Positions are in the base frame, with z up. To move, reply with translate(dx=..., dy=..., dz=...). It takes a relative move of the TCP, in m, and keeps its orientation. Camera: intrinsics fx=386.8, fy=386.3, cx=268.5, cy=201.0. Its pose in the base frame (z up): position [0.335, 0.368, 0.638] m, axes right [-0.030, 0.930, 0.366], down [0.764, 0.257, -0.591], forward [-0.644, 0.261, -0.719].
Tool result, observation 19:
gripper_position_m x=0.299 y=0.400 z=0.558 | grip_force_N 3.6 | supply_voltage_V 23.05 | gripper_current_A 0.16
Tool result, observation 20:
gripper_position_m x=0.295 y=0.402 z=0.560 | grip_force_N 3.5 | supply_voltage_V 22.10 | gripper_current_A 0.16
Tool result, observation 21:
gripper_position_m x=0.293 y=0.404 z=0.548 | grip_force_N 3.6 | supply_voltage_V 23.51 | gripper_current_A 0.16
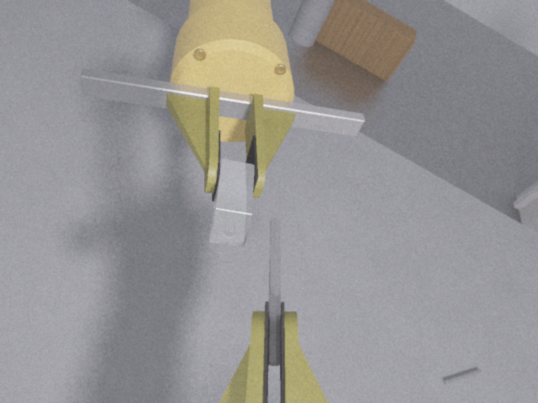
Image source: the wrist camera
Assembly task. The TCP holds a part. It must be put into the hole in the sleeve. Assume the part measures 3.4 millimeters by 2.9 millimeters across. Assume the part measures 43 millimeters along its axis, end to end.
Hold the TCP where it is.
translate(dx=0.000, dy=0.000, dz=0.000)
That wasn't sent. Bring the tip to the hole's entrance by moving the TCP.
translate(dx=-0.003, dy=-0.010, dz=-0.017)
